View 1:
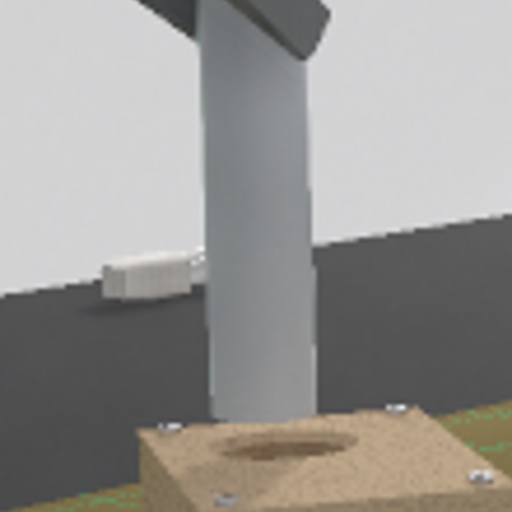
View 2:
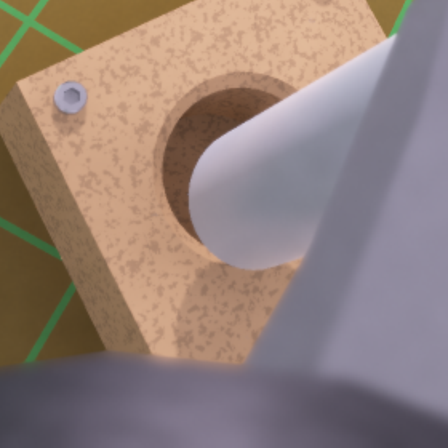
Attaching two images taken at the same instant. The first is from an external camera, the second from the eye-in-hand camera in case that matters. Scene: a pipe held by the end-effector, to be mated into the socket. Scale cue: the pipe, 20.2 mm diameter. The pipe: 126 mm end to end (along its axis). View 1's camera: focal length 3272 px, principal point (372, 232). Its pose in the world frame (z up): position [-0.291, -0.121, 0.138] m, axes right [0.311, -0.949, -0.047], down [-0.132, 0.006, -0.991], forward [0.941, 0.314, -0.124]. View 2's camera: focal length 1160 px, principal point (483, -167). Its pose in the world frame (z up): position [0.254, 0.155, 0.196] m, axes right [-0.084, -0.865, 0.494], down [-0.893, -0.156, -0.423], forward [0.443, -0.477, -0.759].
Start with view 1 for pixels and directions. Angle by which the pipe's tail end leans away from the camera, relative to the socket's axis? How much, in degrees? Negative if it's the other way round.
-2

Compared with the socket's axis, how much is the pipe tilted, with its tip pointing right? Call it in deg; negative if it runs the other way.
-1

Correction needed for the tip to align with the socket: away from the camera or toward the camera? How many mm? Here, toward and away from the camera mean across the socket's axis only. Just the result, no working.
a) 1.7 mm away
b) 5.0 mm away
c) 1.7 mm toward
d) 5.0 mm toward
b

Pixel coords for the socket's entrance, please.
(283, 444)

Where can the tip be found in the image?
(264, 413)

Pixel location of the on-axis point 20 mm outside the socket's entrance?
(278, 341)

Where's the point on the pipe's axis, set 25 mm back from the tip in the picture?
(260, 283)

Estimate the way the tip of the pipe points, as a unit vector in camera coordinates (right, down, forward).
[0.03, 0.99, 0.15]

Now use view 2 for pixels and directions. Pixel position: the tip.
(255, 196)

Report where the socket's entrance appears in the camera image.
(248, 166)

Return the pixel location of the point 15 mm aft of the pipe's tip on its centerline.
(296, 178)

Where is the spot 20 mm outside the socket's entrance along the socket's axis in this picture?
(297, 137)

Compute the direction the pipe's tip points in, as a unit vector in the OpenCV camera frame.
[-0.52, 0.40, 0.75]

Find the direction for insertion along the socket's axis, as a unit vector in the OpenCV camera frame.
[-0.49, 0.42, 0.76]

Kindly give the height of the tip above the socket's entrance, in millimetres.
7.2

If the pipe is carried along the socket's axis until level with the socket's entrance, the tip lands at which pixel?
(239, 205)

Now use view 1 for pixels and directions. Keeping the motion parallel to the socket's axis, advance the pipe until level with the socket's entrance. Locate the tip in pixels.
(266, 450)
